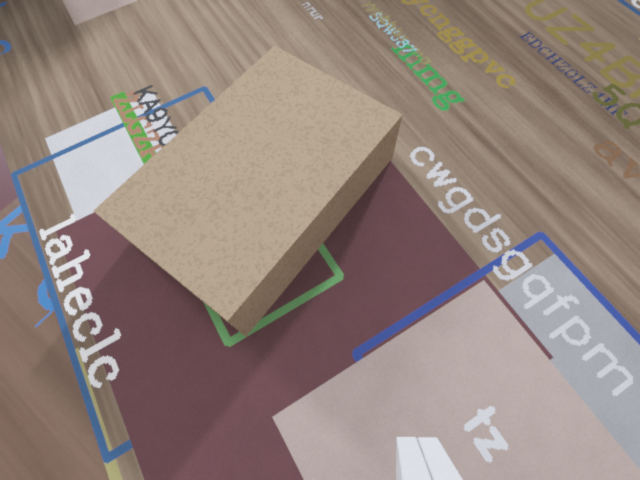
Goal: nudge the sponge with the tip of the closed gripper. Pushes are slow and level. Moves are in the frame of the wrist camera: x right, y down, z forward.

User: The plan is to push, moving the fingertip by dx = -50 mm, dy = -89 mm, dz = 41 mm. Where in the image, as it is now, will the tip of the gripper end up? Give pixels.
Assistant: [259, 167]

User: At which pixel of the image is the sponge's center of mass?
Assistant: [261, 181]

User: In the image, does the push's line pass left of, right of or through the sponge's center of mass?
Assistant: Through it

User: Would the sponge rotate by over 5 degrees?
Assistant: No.
